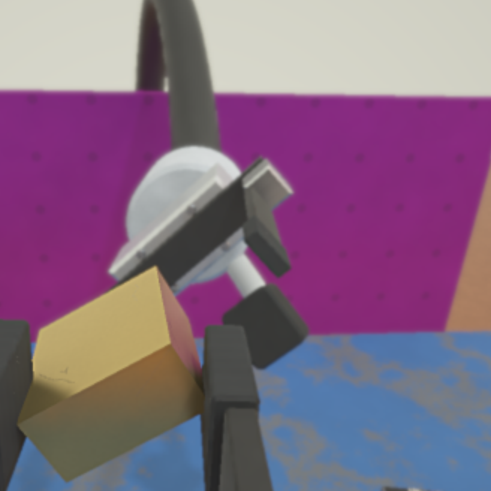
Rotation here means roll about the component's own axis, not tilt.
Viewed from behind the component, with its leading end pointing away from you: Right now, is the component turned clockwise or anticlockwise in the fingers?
Anticlockwise
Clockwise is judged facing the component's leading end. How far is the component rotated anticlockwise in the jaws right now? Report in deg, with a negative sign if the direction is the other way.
-30
